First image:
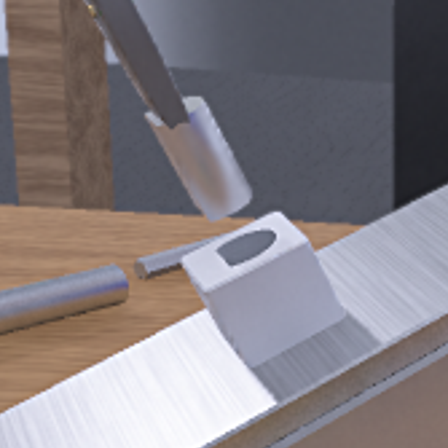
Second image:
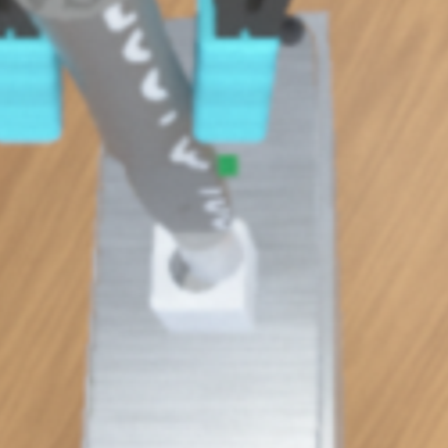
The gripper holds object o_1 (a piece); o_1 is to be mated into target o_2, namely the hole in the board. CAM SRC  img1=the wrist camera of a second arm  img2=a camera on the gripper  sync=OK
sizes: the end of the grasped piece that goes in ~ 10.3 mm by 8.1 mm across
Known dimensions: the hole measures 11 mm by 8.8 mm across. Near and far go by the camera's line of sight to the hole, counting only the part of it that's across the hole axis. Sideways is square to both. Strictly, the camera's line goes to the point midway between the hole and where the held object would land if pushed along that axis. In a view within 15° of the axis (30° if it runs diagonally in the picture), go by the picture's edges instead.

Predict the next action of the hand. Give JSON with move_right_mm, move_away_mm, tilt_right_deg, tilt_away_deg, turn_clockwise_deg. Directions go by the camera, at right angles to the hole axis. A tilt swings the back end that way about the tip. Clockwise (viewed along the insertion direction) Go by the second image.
{"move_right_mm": -3.4, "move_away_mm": 2.5, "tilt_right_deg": 0, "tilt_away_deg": 0, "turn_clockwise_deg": 0}
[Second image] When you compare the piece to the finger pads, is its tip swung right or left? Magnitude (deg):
right, 13°
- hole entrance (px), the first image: (242, 248)
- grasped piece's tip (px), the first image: (221, 206)
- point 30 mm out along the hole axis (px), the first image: (152, 83)
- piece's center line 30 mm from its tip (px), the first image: (129, 39)
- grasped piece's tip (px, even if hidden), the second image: (215, 255)
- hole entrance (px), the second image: (198, 264)
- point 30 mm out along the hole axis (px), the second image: (165, 206)
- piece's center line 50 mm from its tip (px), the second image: (160, 142)
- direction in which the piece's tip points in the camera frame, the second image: [0.23, 0.38, 0.90]
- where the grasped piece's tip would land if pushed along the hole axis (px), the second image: (220, 266)
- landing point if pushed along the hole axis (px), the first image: (239, 239)
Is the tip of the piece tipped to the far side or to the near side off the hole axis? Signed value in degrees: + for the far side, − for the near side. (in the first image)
0
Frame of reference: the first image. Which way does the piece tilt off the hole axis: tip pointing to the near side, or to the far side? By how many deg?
0°
